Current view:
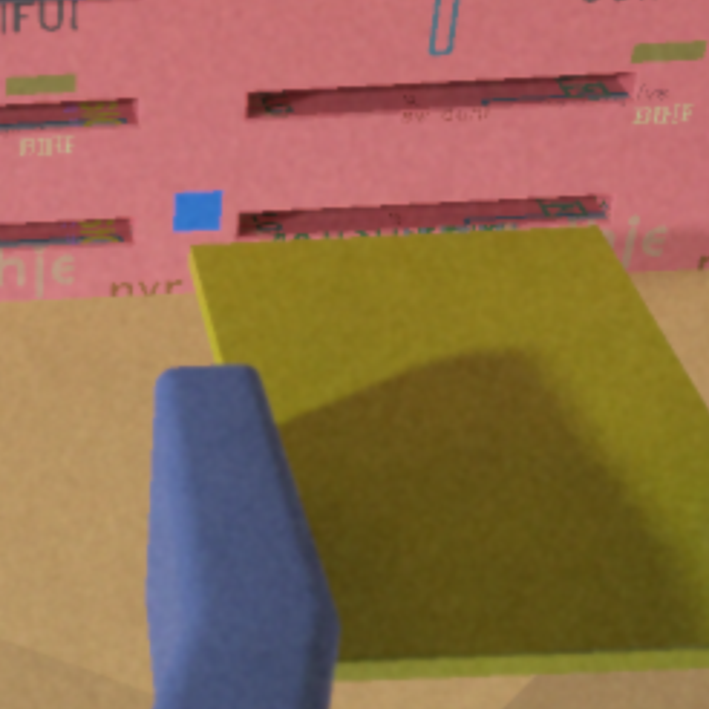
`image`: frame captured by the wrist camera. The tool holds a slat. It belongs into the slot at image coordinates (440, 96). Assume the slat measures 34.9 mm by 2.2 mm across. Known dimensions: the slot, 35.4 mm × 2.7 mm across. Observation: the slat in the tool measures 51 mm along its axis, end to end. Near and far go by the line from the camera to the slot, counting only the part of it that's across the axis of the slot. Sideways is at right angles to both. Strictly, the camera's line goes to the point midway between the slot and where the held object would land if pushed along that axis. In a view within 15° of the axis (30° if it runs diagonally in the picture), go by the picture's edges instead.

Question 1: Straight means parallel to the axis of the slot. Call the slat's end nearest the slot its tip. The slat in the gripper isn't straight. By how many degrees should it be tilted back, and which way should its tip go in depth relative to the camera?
2°, tip away from the camera
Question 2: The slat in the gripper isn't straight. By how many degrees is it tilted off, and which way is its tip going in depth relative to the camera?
2°, tip toward the camera
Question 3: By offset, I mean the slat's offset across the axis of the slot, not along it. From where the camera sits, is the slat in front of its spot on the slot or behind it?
behind
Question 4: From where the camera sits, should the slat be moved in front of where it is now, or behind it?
in front
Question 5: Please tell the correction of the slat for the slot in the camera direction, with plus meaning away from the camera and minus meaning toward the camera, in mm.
-0.8 mm
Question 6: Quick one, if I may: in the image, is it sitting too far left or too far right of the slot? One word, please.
left
